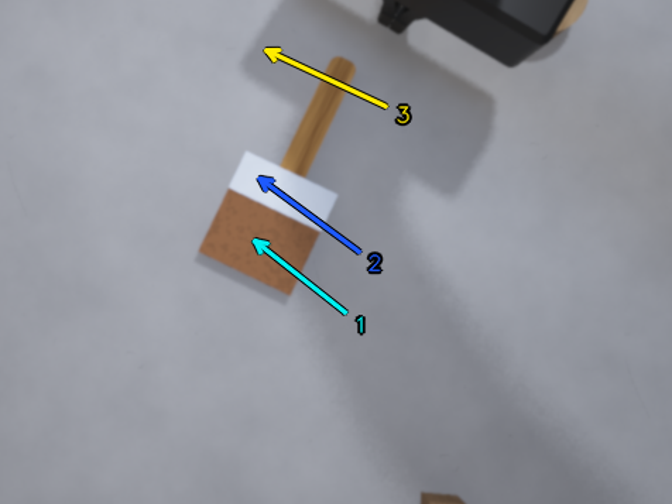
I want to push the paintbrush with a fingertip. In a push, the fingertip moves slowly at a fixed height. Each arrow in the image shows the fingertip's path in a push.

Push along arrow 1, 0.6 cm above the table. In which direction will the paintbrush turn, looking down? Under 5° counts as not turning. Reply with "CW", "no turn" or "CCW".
CW
